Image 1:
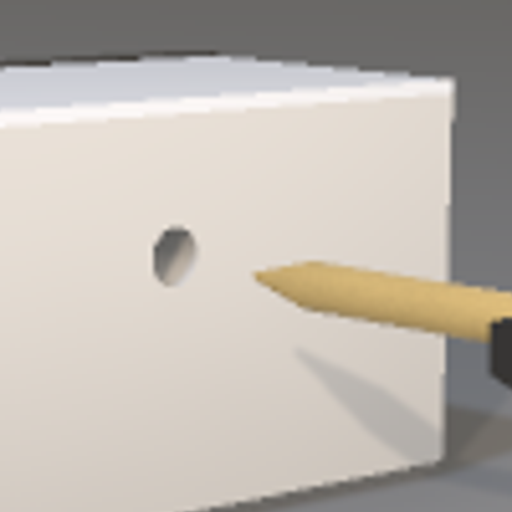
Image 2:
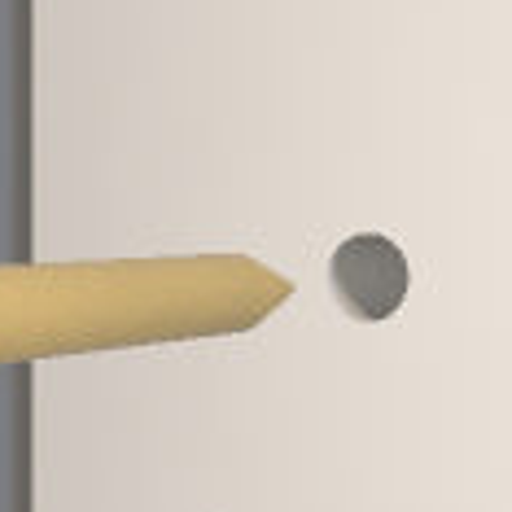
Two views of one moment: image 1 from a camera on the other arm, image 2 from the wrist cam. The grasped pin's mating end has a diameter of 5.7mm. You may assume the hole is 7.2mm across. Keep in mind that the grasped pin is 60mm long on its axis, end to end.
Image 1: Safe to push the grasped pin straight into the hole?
Not yet. Tilt the grasped pin's rear end 4 deg towards the camera, pivoting on its tip. Shift the grasped pin 1 mm towards the camera. Then slide it straight in.
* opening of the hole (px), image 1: [174, 257]
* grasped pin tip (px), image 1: [254, 275]
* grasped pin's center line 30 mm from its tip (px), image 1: [461, 311]
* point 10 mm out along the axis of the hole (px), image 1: [234, 267]
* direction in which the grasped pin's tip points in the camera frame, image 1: [-0.72, -0.11, 0.68]
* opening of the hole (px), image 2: [367, 277]
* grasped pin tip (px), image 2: [290, 287]
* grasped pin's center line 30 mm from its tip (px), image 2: [63, 308]
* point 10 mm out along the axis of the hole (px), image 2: [313, 274]
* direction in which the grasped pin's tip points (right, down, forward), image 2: [0.31, -0.06, 0.95]
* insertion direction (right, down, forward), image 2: [0.30, 0.00, 0.95]
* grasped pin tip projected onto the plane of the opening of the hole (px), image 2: [359, 290]
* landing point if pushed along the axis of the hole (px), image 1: [181, 262]
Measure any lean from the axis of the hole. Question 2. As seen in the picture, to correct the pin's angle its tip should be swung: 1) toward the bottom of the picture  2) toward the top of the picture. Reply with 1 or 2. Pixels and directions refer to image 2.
1
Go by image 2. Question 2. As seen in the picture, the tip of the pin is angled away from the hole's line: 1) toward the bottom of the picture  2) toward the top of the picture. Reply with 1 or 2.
2
